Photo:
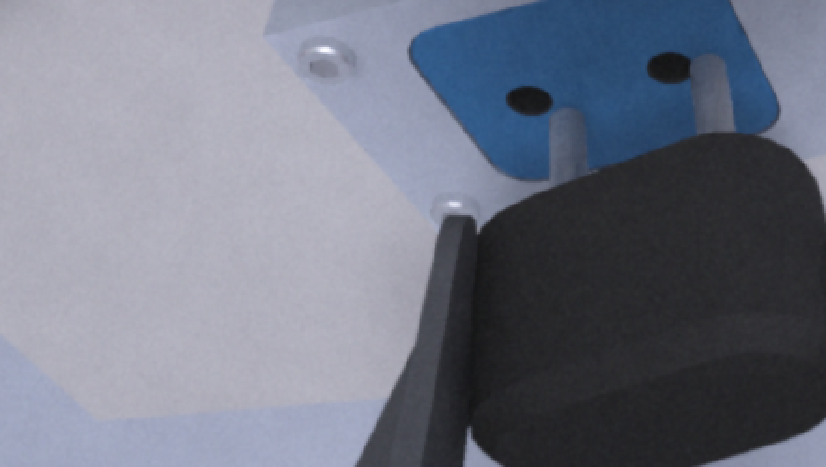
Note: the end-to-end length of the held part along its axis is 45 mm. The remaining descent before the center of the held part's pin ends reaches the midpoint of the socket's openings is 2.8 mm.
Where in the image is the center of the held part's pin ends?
(636, 90)
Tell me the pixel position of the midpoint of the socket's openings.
(599, 85)
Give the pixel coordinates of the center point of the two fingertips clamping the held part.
(657, 242)
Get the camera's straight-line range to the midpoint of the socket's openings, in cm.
16.4 cm
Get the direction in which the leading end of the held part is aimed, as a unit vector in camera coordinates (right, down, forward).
[-0.10, -0.72, 0.68]
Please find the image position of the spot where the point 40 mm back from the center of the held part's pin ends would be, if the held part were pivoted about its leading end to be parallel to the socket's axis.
(620, 390)
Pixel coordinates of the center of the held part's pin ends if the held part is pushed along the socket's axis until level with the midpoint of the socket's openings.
(636, 73)
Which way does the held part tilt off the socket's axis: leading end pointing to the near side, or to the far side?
far side
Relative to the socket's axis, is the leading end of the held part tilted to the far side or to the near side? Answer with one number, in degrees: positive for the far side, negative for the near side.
3
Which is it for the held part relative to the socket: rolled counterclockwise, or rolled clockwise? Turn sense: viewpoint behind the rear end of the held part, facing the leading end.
counterclockwise
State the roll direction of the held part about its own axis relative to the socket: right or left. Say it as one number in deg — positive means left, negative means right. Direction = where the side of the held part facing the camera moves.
4
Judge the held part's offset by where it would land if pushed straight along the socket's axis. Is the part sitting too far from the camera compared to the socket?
No
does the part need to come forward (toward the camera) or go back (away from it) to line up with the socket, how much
back, 2.6 mm
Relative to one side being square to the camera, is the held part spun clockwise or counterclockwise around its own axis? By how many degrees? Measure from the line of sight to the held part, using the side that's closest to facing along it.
counterclockwise, 23°
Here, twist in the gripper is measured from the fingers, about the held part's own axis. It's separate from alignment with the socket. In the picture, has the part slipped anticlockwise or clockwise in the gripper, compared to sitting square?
anticlockwise
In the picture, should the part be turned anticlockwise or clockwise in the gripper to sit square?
clockwise
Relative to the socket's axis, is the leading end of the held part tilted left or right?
left
